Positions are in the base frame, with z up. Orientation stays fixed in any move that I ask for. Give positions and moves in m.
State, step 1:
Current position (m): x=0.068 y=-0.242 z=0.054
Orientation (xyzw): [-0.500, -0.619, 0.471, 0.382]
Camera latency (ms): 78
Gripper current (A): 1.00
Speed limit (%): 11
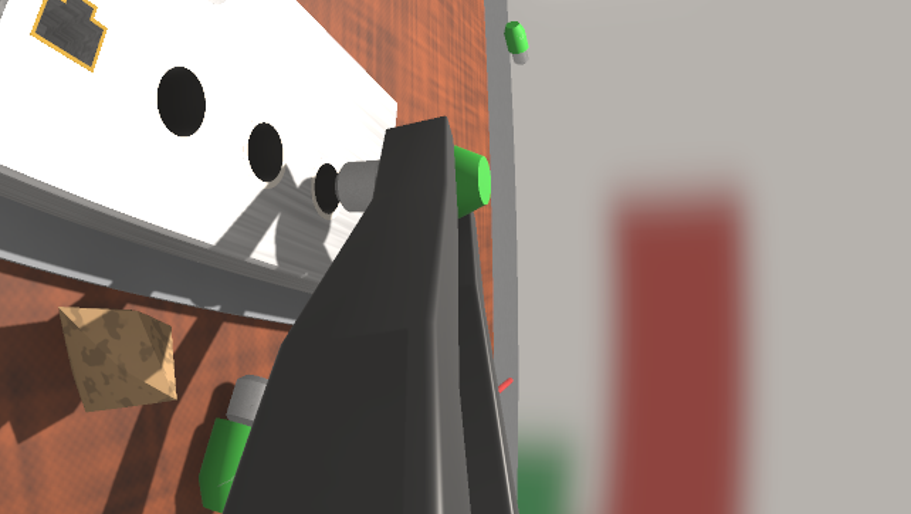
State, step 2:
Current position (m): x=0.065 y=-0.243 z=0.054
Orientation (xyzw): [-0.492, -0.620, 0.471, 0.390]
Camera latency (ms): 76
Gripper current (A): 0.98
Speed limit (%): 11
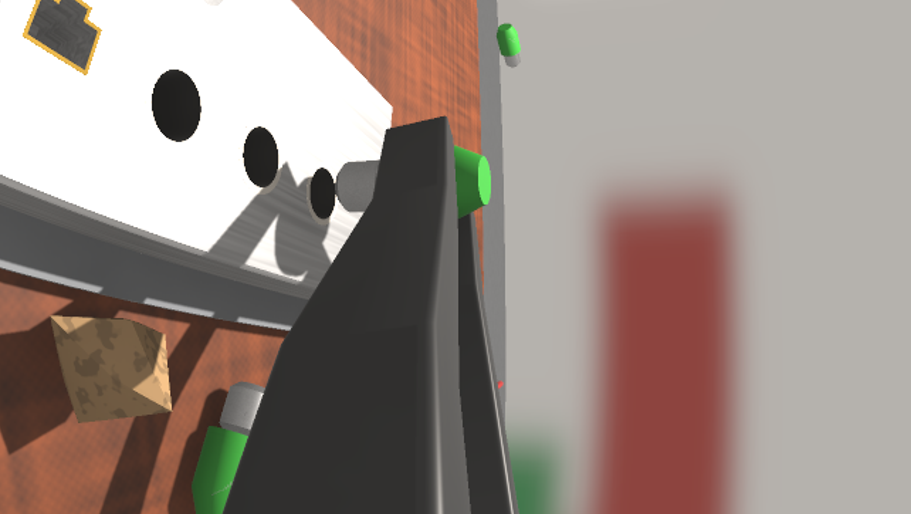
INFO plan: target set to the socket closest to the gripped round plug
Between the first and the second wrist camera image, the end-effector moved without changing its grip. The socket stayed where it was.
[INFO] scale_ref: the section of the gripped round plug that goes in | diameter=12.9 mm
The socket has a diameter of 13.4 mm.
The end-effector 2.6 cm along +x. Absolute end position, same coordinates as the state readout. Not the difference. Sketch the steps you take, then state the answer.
Now at x=0.065 y=-0.243 z=0.054
Move by x=0.026 y=0.000 z=0.000
x: 0.065 + 0.026 = 0.091
y: -0.243 + 0.000 = -0.243
z: 0.054 + 0.000 = 0.054
Final answer: x=0.091 y=-0.243 z=0.054
